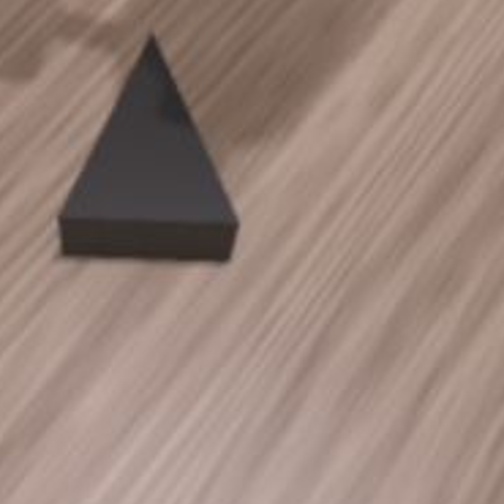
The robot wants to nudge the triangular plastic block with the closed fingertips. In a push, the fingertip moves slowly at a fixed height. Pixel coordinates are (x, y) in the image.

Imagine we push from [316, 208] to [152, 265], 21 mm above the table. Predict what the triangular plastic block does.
It slides, and turns clockwise by about 45° (seen from above).
